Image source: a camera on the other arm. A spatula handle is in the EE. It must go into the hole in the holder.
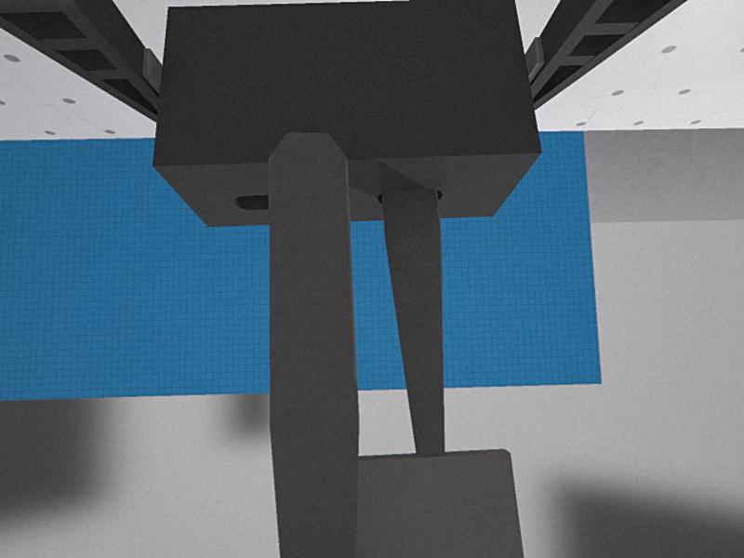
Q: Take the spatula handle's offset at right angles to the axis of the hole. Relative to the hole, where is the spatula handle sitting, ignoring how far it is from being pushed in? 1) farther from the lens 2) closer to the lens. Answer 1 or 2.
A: 2
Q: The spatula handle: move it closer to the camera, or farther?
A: Farther
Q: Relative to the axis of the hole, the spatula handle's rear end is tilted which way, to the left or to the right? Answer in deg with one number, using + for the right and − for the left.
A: 1
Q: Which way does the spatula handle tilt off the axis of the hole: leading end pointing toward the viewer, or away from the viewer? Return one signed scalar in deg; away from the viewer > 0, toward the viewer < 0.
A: -3
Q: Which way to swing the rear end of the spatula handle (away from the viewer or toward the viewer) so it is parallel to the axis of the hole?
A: Toward
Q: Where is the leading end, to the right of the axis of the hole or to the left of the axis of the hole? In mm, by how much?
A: 7 mm right
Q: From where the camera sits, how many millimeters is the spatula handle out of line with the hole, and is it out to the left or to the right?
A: 7 mm, to the right
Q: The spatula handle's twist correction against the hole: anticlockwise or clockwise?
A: The twist correction is anticlockwise.
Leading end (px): [307, 137]
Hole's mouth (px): [267, 202]
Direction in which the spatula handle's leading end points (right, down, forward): [-0.05, -0.98, 0.21]
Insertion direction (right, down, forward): [-0.04, -0.96, 0.26]
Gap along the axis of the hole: 2 mm
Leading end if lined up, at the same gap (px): [267, 209]
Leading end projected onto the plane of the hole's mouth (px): [307, 128]
